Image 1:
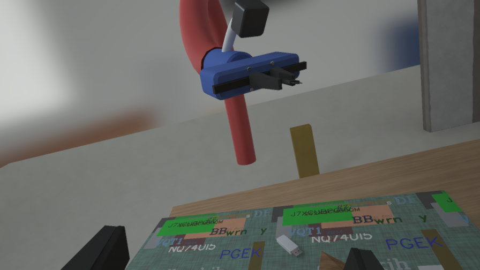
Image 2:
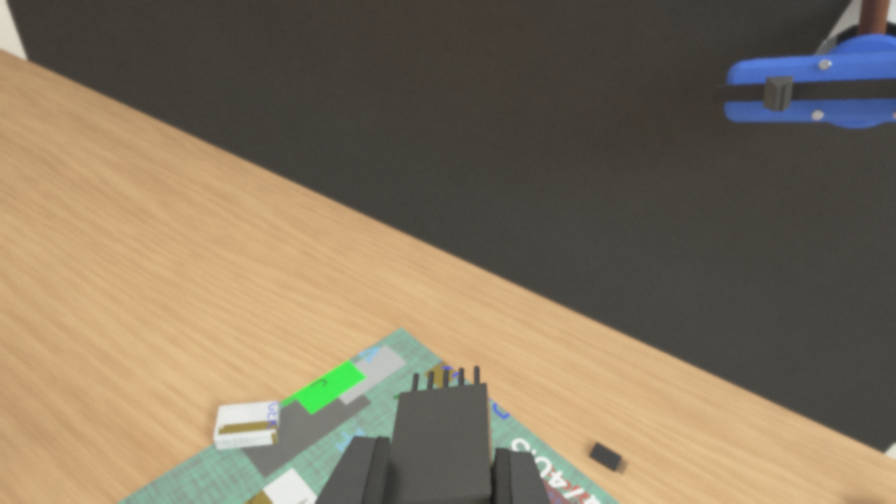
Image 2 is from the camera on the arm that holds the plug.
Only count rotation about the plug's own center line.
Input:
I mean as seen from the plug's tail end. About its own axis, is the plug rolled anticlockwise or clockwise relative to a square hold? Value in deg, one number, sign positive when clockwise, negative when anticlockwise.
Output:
-14
